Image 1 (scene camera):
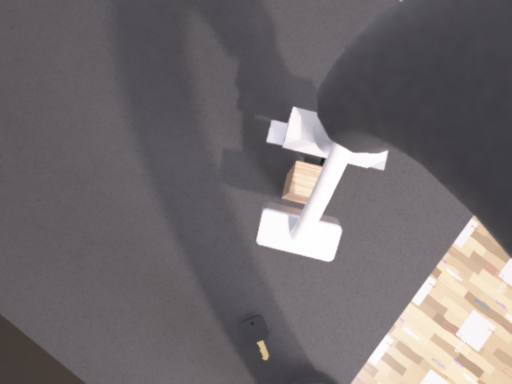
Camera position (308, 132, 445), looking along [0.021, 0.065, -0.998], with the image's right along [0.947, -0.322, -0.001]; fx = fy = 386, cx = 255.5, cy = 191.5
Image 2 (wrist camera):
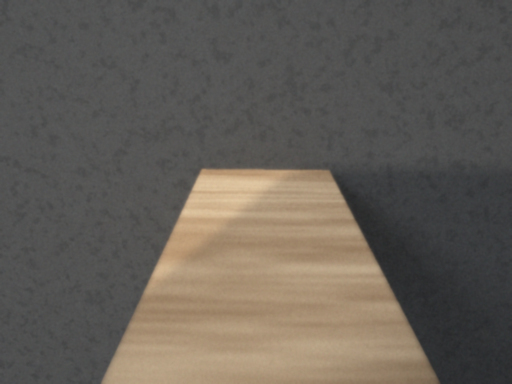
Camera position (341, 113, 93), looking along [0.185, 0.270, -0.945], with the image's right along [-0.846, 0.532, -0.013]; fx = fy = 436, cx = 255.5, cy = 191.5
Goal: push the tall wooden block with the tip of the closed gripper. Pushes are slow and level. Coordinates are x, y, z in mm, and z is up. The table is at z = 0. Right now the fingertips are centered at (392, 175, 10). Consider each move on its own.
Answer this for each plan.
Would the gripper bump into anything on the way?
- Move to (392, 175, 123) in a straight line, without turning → No.
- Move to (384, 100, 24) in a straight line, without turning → Yes.
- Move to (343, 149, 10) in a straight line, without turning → Yes.
